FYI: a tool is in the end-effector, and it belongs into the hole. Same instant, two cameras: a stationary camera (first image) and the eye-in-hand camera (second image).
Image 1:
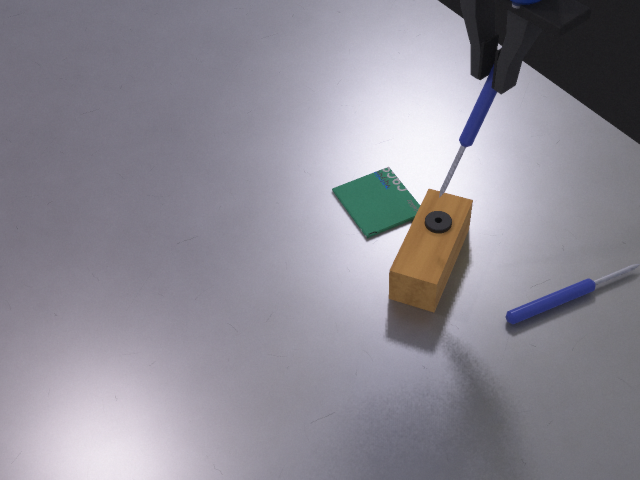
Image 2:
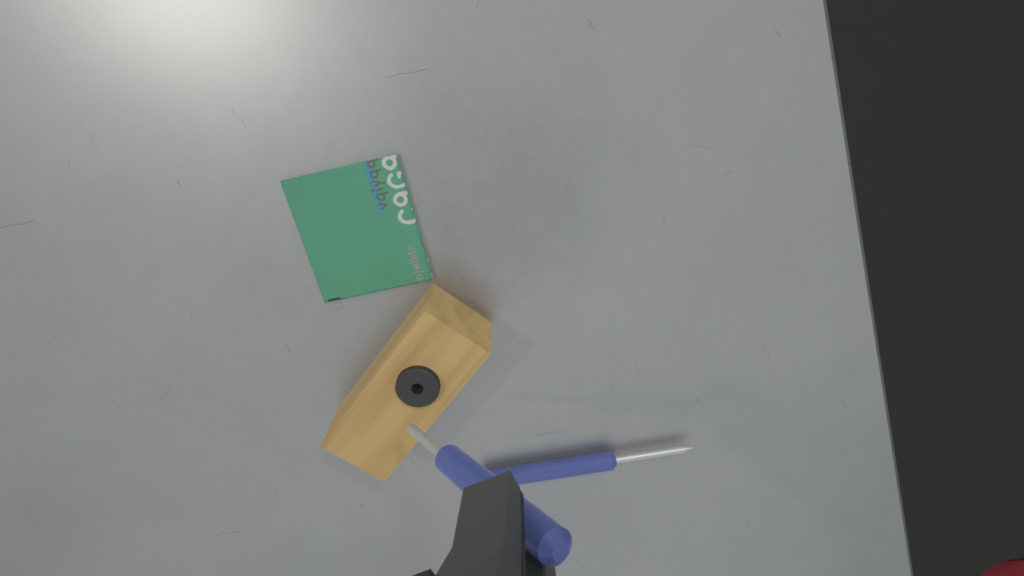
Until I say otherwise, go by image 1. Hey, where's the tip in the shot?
(439, 197)
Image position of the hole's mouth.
(438, 220)
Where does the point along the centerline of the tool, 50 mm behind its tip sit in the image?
(477, 117)
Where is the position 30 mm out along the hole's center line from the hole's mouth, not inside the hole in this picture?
(441, 183)
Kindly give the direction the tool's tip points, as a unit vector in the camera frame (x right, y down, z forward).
[-0.35, 0.84, 0.42]
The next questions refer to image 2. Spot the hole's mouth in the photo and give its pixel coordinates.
(417, 389)
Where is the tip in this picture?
(406, 424)
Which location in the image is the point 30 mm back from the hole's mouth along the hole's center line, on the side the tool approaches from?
(405, 440)
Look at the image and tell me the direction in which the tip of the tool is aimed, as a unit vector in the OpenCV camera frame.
[-0.48, -0.07, 0.88]
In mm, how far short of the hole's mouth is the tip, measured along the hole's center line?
20 mm
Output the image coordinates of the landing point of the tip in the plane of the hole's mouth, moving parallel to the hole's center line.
(414, 391)
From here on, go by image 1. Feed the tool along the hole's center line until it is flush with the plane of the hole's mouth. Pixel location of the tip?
(437, 221)
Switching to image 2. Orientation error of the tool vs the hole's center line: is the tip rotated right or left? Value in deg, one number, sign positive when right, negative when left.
-22
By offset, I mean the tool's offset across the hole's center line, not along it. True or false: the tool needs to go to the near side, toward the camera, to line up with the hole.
True
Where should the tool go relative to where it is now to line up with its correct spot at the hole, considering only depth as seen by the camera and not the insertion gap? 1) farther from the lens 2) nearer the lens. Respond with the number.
2
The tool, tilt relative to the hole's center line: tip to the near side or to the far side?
far side
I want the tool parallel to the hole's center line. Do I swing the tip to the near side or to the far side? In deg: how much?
near side, 24 deg
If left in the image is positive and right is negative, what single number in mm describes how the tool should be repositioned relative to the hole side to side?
-1 mm
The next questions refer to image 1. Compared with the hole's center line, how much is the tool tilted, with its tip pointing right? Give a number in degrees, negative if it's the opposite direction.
-19
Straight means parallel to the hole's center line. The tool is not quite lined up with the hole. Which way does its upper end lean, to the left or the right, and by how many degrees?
To the right, 19°
